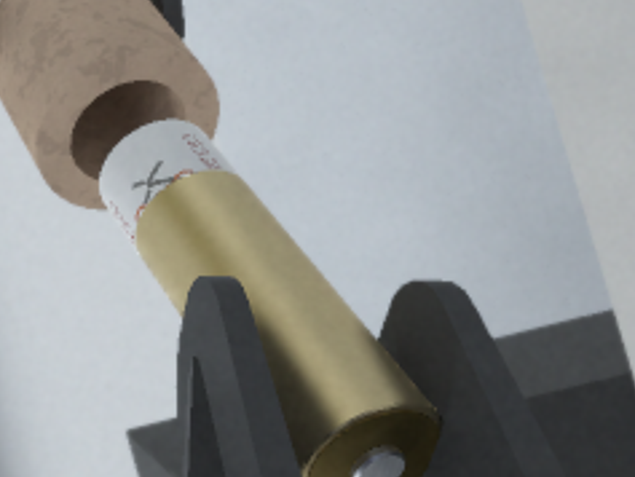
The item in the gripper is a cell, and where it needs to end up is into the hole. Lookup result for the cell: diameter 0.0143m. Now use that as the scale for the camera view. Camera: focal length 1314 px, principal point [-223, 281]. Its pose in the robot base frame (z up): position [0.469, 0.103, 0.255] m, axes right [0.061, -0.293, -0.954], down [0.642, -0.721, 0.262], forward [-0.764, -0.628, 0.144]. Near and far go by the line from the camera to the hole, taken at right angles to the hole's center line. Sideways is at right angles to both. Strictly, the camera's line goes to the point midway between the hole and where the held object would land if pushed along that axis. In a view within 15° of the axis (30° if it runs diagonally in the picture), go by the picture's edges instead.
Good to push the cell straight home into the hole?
Yes. It's lined up and straight, so guide it straight in.
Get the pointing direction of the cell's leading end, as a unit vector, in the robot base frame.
[-0.99, 0.01, 0.13]
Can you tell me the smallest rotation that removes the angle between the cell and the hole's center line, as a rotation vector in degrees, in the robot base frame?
[0, -2, 1]
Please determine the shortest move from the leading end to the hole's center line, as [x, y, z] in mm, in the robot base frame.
[0.0, -0.3, 0.1]
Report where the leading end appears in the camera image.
[154, 168]
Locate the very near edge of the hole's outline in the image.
[101, 93]
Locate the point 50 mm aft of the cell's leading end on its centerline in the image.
[374, 462]
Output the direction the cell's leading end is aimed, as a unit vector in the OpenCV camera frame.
[-0.19, -0.61, 0.77]
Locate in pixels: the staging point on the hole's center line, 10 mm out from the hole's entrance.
[157, 176]
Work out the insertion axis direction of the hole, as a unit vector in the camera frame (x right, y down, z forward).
[-0.15, -0.62, 0.77]
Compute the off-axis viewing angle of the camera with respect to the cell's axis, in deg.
43 degrees
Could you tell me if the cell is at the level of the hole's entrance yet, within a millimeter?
no
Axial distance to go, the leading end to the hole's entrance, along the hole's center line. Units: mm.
8.8 mm
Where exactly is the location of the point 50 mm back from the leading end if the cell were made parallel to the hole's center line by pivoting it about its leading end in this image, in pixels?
[354, 466]
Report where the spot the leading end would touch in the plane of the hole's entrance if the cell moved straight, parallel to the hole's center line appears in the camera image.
[128, 130]
